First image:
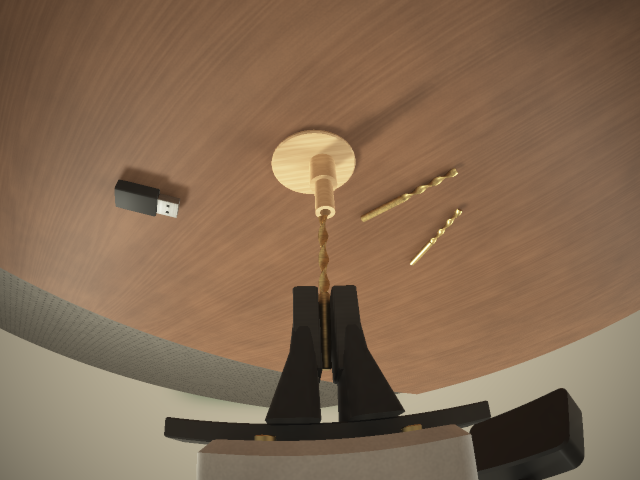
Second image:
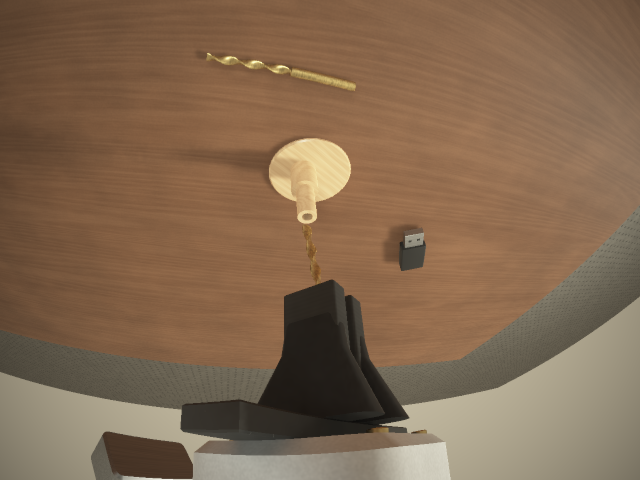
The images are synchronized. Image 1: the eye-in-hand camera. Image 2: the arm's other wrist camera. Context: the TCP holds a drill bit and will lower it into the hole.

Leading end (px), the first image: (322, 216)
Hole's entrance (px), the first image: (325, 212)
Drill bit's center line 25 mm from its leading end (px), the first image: (324, 274)
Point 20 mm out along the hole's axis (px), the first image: (328, 254)
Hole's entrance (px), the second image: (307, 217)
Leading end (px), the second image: (306, 226)
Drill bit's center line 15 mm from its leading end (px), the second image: (312, 255)
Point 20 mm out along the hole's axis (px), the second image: (311, 256)
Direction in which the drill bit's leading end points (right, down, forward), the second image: [-0.18, -0.73, 0.66]
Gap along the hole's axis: 3 mm
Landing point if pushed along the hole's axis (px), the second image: (305, 220)
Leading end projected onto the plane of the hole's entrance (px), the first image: (322, 210)
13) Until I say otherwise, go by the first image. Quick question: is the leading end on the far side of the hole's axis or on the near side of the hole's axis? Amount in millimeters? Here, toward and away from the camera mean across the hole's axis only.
2 mm to the near side
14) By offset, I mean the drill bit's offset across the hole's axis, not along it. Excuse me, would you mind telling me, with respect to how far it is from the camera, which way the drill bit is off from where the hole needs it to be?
Too near the camera
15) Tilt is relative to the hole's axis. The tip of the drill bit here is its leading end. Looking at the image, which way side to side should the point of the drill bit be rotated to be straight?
Left
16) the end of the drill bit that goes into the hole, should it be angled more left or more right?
left
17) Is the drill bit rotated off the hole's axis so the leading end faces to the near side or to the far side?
Near side
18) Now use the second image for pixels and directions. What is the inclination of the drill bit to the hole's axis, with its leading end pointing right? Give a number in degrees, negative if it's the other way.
-5.1
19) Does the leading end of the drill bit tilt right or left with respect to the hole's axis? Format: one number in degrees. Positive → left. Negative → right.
5.1
